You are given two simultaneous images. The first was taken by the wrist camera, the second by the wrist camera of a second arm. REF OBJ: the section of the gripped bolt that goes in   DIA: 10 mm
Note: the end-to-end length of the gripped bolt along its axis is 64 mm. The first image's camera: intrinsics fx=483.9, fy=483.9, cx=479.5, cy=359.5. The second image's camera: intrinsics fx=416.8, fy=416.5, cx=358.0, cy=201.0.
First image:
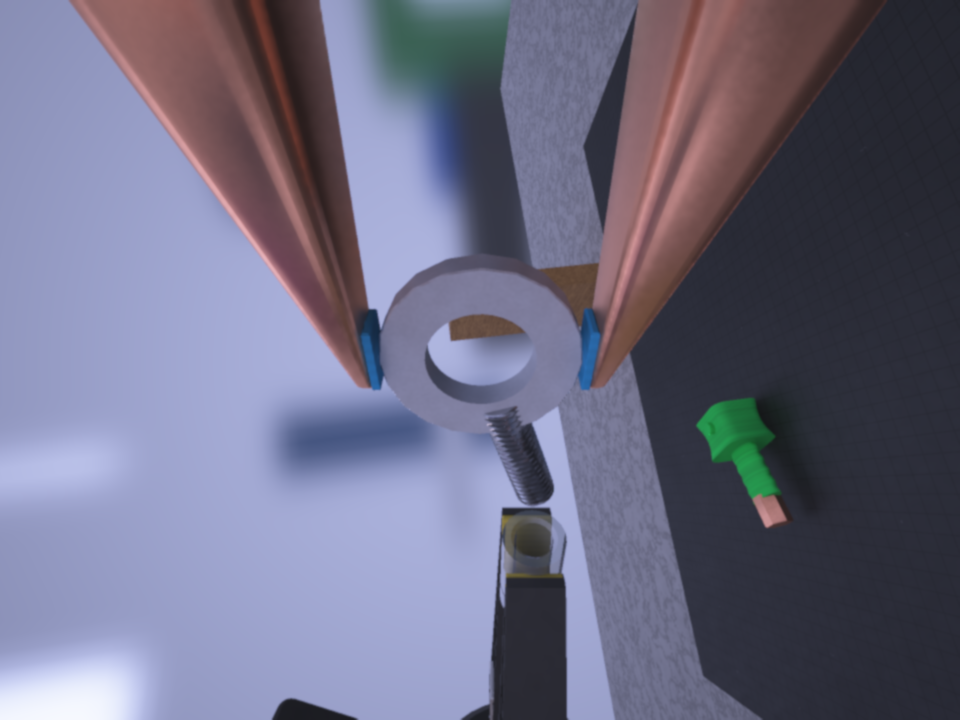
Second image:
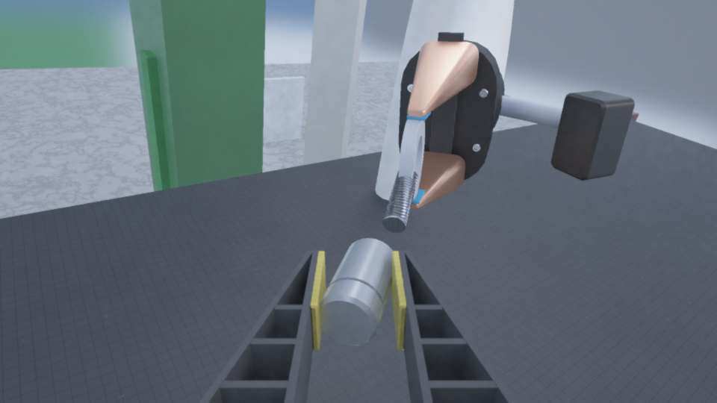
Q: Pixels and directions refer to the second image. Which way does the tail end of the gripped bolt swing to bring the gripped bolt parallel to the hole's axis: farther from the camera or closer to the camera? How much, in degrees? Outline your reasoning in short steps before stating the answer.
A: Tip at [394, 225]
50 mm back along its center line: [414, 151]
If it were straight, that would be at [412, 178]
The difference has a component of 27.7 px closer to the camera
At about 1.89 px/mm, that's 27.7 / 1.89 = 14.7 mm
Its tail end leans asin(14.7 / 50) = 17° that way, so its tip points farther from the camera
Answer: 17° farther
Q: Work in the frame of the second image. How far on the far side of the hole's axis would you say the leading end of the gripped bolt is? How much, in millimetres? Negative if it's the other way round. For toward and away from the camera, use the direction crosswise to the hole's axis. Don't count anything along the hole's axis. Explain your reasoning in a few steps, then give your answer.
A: The second image: tip at [394, 225], hole at [371, 260]
The first image: tip at [535, 490], hole at [534, 537]
Let g be the gap along the axis, d the offset away from the second image's camera, and s the offset to the right in the second image
s ≈ 2.8 mm
In the second image it looks 16.6 mm out along the axis: 0.59 g - 0.81 d + 0.01 s = 16.6
In the first image it looks 11.0 mm out along the axis: 0.56 g + 0.38 d - 0.74 s = 11.0
Solving: g = 24.9 mm, d = -2.3 mm
Answer: -2.3
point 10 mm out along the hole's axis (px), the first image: [536, 515]
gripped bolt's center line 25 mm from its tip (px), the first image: [508, 421]
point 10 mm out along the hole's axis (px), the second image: [377, 246]
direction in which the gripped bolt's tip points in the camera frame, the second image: [-0.26, 0.68, -0.69]
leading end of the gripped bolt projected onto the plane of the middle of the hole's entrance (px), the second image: [381, 258]
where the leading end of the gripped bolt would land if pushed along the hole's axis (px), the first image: [530, 547]
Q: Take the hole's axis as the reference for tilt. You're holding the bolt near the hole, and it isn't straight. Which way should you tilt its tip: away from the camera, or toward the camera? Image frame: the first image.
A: toward
